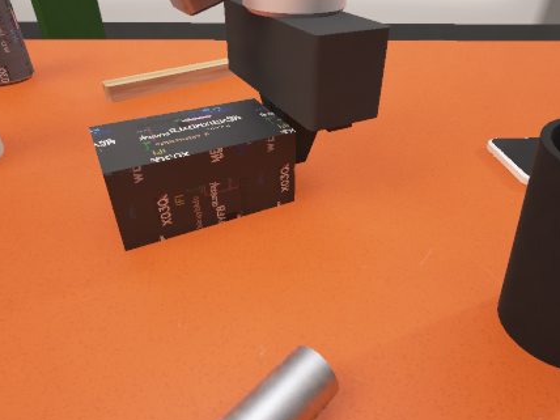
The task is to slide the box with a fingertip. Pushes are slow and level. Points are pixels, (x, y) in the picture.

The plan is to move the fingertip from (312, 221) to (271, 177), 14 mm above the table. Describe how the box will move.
It slides, and turns counterclockwise by about 20° (seen from above).
